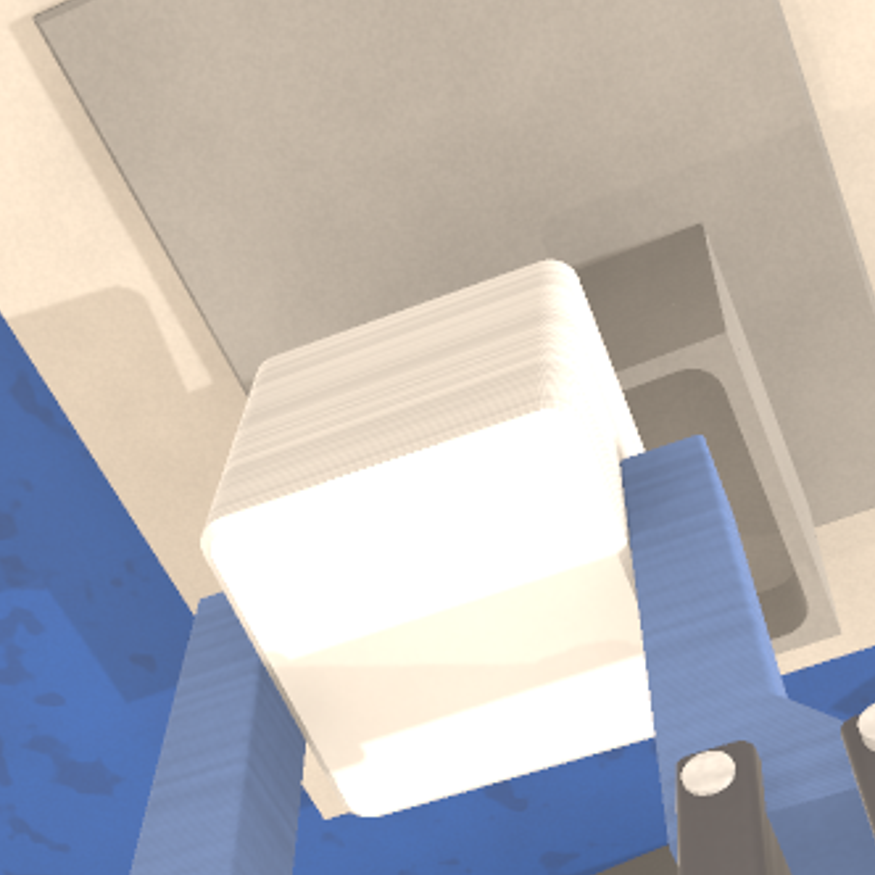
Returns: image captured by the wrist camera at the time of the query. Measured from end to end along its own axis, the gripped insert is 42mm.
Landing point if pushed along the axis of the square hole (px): [469, 442]

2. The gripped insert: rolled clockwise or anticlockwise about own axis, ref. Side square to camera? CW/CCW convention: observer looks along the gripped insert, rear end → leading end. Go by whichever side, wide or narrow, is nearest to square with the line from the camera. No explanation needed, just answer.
Anticlockwise
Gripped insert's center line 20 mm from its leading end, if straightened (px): [465, 538]
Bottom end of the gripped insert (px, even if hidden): [468, 451]

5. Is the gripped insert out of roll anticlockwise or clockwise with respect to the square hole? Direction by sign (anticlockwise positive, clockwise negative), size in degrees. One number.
-1
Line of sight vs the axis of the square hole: 34°

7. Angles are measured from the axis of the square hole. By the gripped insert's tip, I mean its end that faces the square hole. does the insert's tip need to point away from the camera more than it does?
no

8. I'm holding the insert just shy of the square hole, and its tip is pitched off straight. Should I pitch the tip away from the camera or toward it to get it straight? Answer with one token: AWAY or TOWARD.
TOWARD

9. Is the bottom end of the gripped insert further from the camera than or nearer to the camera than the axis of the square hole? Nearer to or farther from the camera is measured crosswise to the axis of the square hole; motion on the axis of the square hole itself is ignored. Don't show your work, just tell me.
Nearer

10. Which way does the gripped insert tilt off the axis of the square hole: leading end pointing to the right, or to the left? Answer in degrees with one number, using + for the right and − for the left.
1
